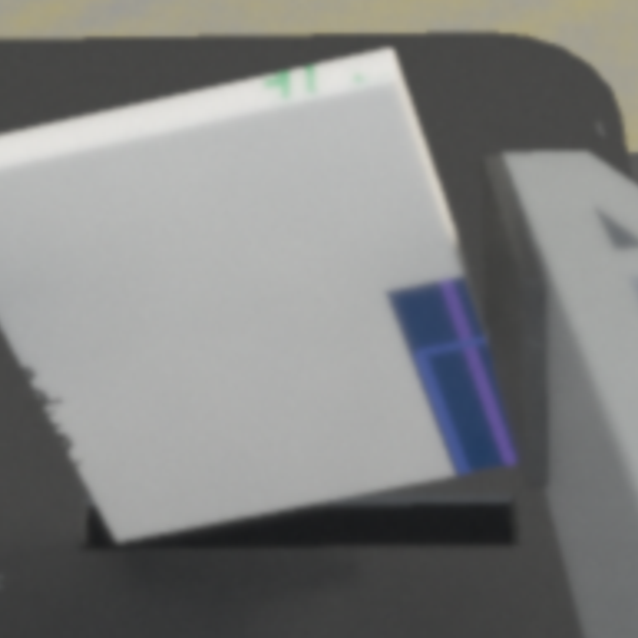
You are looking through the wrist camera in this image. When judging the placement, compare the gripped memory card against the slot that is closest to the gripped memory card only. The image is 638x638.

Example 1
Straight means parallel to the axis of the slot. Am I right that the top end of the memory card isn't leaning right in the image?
Yes

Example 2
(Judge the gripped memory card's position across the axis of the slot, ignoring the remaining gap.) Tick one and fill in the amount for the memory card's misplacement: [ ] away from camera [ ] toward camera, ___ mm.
Toward camera, 0.9 mm

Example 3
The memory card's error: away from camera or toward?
Toward the camera.

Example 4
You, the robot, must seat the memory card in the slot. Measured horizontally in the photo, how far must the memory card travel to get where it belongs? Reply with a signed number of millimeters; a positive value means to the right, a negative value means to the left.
-1.2 mm

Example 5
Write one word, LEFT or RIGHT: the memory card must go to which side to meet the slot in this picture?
LEFT

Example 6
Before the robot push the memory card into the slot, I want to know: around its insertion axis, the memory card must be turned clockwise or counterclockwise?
Clockwise

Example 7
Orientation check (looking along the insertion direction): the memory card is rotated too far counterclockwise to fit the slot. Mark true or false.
True

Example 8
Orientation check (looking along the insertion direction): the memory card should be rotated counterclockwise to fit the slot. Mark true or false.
False
